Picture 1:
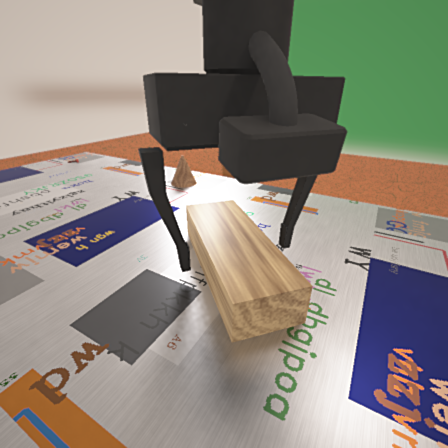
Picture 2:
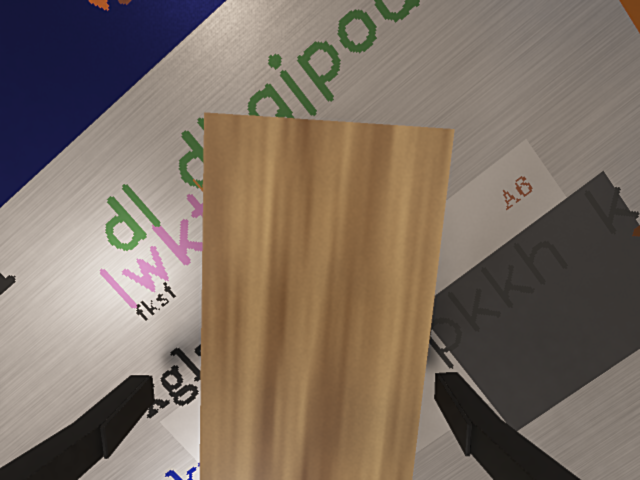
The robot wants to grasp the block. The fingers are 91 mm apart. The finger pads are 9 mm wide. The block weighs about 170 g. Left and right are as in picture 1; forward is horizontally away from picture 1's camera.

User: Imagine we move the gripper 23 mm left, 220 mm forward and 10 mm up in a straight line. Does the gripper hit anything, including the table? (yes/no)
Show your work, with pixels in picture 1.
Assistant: Path of the gripper's tip: (238, 256) to (217, 174)
Height above the table: 10 mm to 20 mm
After 60 mm, a finger hits the block at (189, 214).
Answer: yes
